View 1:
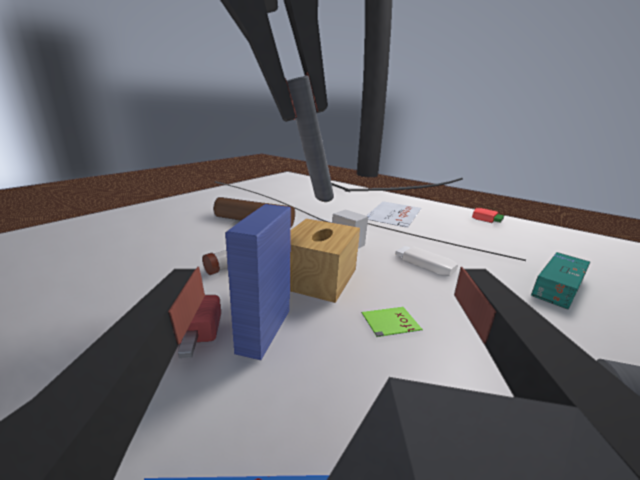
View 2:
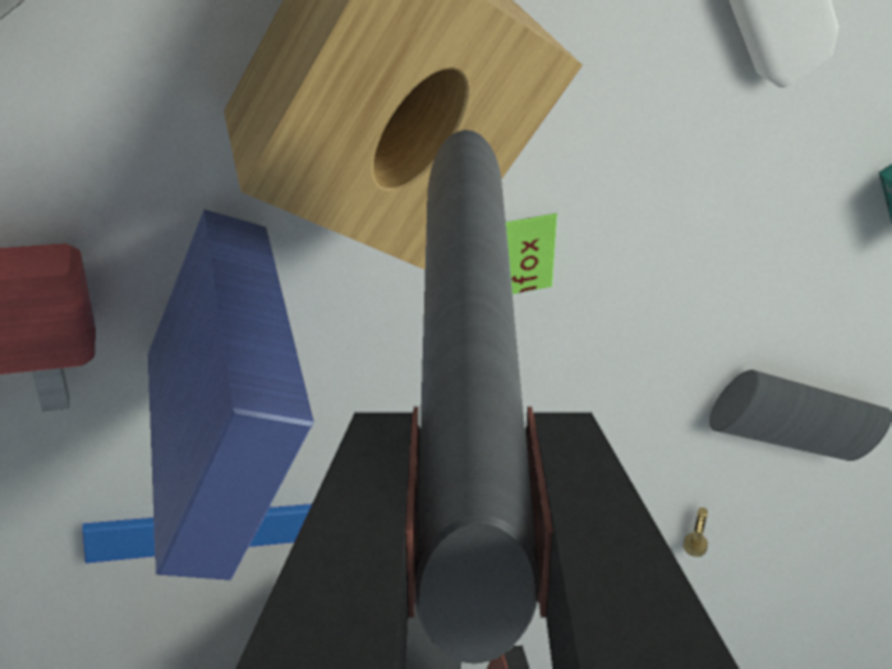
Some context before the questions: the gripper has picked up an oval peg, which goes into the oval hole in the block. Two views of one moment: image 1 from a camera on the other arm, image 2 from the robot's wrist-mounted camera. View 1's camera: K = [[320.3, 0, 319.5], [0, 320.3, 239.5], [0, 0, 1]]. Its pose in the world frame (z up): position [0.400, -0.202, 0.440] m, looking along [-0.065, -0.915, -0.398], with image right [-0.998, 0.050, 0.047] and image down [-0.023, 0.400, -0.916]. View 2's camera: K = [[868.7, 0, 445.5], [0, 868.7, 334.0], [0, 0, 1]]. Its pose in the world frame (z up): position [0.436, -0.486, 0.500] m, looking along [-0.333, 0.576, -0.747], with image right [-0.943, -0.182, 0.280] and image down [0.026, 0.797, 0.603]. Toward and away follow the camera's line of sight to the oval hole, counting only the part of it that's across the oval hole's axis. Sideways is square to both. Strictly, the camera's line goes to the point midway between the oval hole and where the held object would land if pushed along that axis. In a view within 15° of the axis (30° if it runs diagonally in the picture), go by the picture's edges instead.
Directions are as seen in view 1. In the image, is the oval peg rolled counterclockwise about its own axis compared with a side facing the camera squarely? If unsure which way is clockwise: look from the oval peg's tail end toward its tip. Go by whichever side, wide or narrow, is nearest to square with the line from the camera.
yes

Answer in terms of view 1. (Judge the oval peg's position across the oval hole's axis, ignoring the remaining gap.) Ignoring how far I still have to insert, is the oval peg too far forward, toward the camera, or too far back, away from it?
It's too far back.

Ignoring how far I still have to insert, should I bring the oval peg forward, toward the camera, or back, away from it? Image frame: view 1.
I should bring it forward.

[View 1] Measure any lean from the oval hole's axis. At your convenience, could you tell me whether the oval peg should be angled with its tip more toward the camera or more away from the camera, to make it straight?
Toward

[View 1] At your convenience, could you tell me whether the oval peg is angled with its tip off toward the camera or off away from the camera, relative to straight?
Away

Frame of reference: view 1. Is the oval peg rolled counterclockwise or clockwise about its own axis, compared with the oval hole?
counterclockwise

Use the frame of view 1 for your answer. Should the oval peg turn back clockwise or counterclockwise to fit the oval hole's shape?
clockwise

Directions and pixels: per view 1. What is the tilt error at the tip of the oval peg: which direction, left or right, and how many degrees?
Right, 15°
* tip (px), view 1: (324, 195)
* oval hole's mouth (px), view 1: (322, 234)
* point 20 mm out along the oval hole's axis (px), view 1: (323, 208)
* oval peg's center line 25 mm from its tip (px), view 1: (316, 161)
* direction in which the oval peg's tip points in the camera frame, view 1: [0.22, 0.85, 0.48]
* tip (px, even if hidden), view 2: (464, 200)
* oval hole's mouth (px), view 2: (419, 131)
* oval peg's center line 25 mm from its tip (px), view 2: (467, 292)
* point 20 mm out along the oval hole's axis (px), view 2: (448, 180)
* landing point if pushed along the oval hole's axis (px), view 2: (420, 126)
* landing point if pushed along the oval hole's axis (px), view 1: (322, 234)
